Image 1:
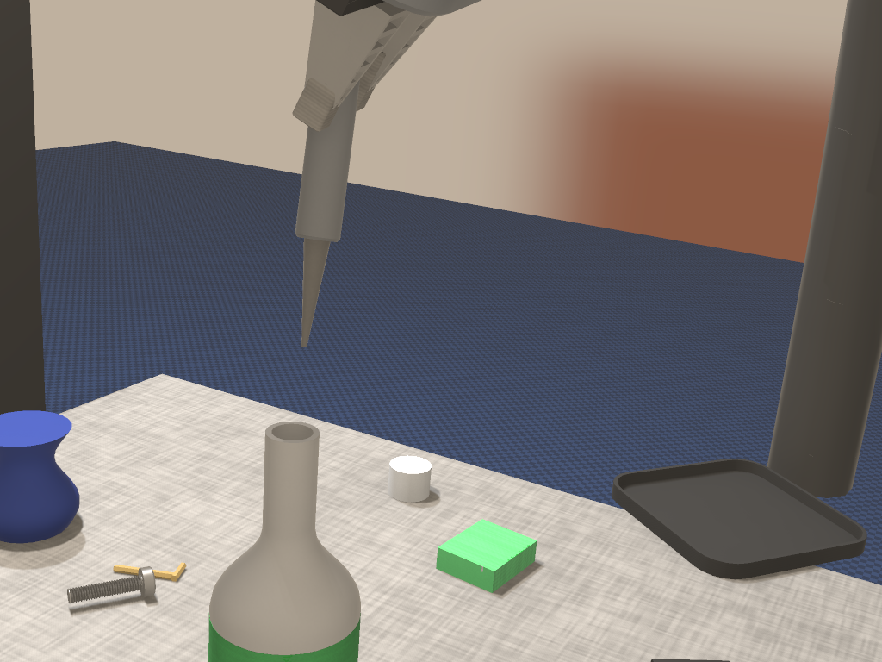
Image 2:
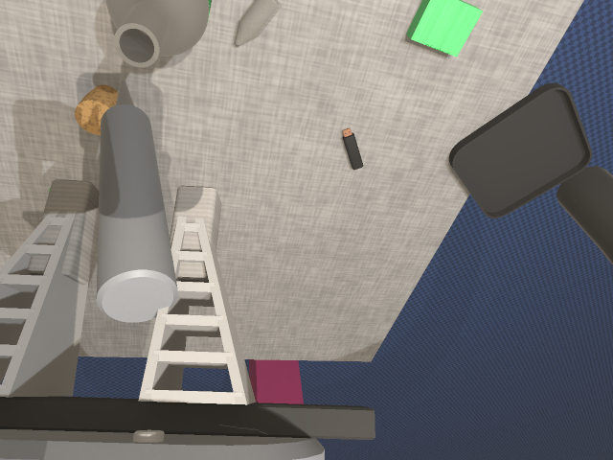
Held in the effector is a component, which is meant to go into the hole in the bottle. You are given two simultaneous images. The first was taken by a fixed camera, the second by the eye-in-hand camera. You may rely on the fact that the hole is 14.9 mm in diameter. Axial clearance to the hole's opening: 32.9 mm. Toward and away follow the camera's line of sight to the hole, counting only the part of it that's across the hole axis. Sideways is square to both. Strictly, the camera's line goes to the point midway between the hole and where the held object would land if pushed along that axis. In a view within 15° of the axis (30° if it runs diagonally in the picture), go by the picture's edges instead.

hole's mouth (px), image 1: (292, 431)
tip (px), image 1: (304, 346)
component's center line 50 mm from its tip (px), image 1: (321, 203)
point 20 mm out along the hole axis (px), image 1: (294, 379)
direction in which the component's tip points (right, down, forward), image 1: [-0.13, 0.99, 0.10]
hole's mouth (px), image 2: (136, 46)
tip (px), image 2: (123, 82)
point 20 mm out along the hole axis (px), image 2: (128, 62)
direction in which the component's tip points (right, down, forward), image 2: [-0.33, -0.63, 0.70]
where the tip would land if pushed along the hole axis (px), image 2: (137, 53)
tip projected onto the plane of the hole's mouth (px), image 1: (300, 434)
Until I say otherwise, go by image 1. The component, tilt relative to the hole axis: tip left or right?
left
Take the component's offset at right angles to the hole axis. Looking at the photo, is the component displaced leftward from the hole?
No
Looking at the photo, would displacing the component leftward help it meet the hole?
Yes
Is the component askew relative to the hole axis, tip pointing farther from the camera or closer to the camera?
closer
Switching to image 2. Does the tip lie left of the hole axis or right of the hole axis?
right
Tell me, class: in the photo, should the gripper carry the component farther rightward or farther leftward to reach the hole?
It should carry it farther leftward.
